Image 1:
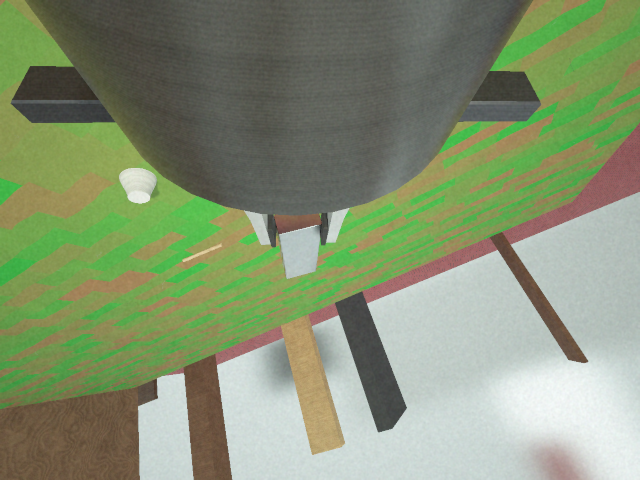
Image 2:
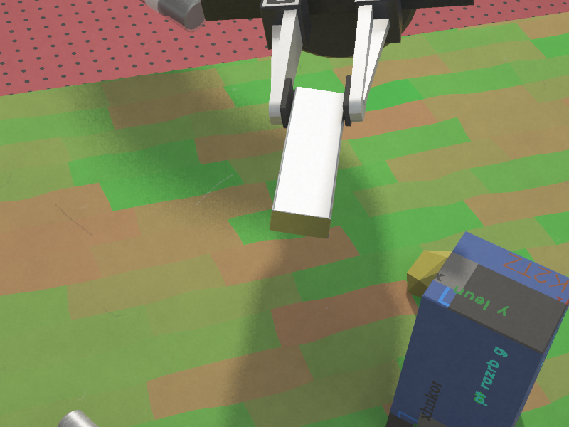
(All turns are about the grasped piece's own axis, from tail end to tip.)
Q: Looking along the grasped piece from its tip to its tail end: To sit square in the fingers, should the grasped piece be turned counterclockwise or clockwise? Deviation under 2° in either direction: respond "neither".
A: Counterclockwise

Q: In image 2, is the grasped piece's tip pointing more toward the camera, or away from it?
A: Toward
